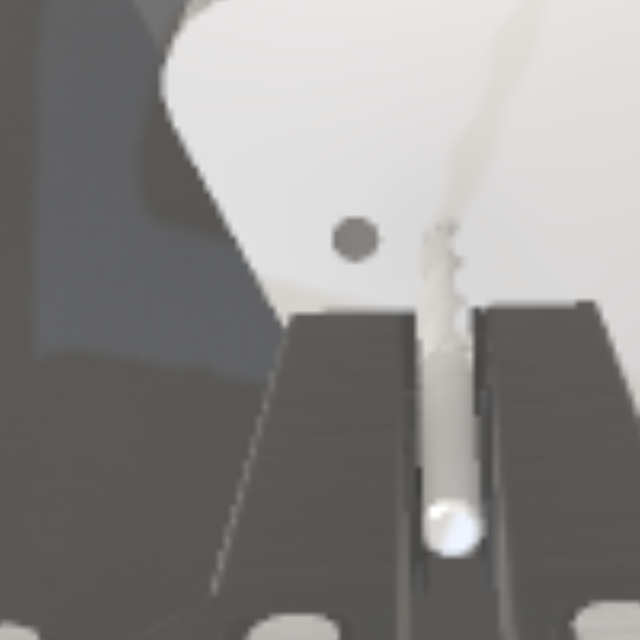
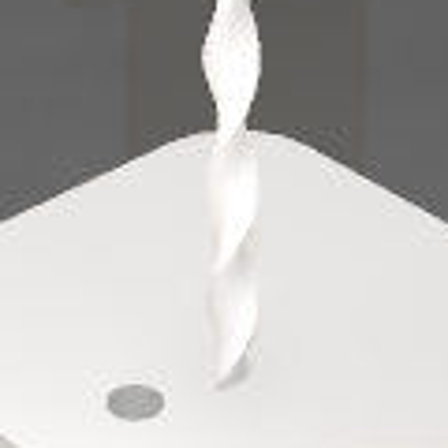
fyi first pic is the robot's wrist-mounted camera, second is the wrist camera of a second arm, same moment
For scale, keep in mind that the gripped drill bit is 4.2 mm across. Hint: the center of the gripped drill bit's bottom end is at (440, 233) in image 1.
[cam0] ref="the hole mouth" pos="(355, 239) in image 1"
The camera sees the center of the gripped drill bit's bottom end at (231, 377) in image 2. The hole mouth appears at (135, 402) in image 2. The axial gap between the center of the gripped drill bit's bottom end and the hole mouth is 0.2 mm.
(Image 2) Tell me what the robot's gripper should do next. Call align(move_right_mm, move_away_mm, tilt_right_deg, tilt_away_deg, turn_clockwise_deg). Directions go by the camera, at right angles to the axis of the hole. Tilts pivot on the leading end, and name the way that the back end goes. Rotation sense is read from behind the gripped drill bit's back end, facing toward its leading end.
align(-7.7, -3.2, 2, -2, 0)
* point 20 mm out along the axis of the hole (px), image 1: (352, 321)
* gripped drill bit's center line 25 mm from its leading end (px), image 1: (444, 327)
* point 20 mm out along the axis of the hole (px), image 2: (134, 188)
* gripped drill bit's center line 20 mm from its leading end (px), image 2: (231, 160)
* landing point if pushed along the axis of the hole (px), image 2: (231, 379)
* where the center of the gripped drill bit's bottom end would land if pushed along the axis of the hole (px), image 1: (440, 232)
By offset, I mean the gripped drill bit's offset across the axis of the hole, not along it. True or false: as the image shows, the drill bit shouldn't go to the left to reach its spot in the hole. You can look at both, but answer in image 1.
False
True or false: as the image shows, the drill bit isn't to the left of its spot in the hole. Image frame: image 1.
True
